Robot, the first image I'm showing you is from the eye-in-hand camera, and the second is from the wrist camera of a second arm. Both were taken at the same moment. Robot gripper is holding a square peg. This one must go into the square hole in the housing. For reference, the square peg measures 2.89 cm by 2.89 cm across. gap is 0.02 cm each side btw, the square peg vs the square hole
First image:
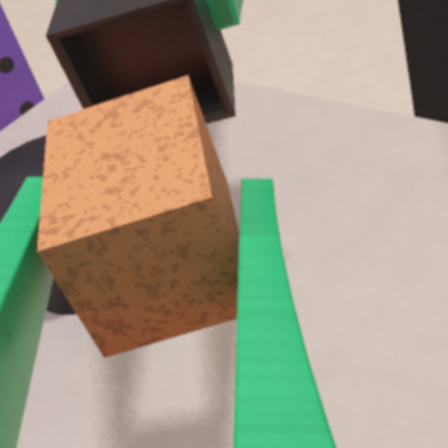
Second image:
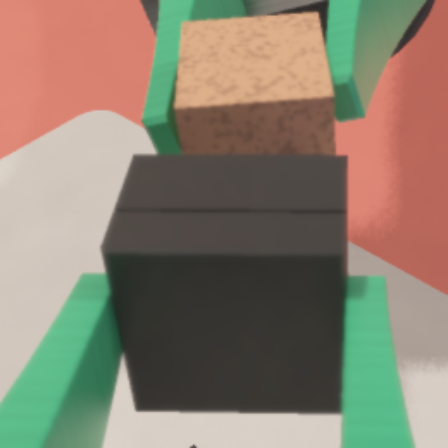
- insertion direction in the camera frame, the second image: [-0.03, 0.61, -0.79]

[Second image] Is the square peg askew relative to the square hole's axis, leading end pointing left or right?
right

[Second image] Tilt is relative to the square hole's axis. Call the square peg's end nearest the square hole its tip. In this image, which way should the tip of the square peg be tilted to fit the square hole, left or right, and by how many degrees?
Left, 7 degrees
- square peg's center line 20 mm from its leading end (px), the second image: (257, 115)
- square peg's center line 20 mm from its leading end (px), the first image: (148, 218)

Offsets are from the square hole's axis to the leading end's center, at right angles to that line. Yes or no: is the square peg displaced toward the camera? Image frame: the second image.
No
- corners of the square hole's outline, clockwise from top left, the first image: (58, 41), (184, 5), (224, 111), (109, 141)
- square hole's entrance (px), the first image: (144, 77)
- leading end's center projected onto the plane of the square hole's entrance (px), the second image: (248, 250)
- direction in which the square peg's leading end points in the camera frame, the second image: [0.09, 0.60, -0.80]

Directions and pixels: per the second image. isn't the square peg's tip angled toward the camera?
yes

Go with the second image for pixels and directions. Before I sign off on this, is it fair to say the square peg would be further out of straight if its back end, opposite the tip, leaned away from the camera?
Yes
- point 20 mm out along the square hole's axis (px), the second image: (258, 170)

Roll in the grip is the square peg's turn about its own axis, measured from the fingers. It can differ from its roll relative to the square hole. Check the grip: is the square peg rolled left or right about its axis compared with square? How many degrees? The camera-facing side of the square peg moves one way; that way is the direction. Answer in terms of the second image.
15° right
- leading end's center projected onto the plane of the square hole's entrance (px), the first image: (149, 87)
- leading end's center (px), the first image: (142, 153)
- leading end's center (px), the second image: (260, 168)
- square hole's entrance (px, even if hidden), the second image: (247, 238)
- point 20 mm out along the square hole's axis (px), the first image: (138, 129)
